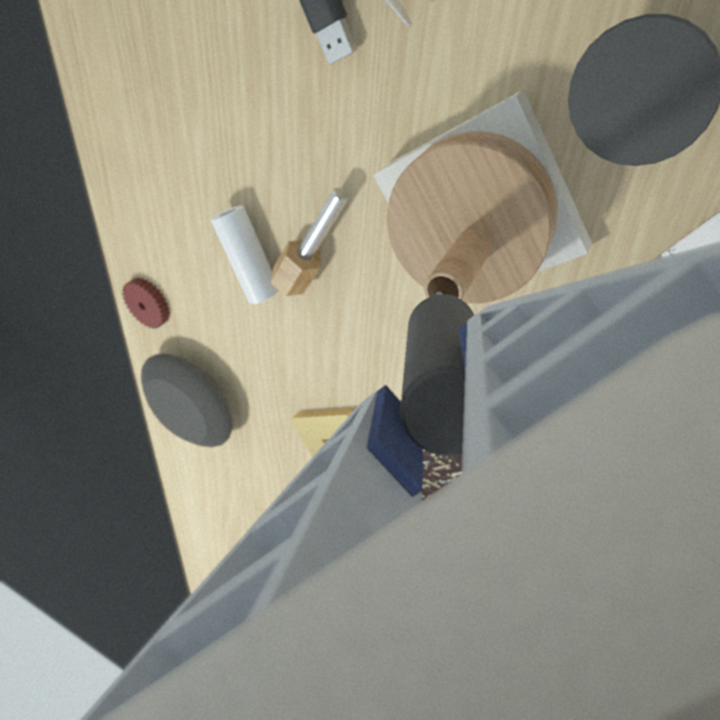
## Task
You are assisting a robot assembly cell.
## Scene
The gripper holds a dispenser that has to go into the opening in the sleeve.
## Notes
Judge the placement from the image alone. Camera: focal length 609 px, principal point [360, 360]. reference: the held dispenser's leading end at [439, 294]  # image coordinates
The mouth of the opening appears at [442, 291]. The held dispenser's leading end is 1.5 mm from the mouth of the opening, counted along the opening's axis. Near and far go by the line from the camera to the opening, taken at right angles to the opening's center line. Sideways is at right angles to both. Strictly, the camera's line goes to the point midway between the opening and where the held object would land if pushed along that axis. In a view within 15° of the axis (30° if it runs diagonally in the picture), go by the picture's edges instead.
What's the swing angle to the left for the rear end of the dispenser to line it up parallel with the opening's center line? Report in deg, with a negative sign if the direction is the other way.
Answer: 9

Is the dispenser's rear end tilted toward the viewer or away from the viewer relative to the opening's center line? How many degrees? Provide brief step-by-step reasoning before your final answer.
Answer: Leading end at [439, 294]
50 mm back along its center line: [443, 343]
If it were straight, that would be at [380, 381]
The difference has a component of 56.7 px toward the viewer
At about 3.17 px/mm, that's 56.7 / 3.17 = 17.9 mm
Its rear end leans asin(17.9 / 50) = 21° that way, so its leading end points away from the viewer
=> toward, 21 deg

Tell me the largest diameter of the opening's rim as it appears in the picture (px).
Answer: 33 px

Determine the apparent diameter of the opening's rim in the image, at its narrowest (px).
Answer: 29 px

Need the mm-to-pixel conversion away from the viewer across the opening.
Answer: 2.7

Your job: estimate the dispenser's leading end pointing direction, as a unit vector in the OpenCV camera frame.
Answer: [0.10, -0.33, 0.94]

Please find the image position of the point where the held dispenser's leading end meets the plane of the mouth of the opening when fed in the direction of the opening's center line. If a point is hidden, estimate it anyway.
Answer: [440, 292]

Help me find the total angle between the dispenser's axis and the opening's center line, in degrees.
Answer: 23 deg
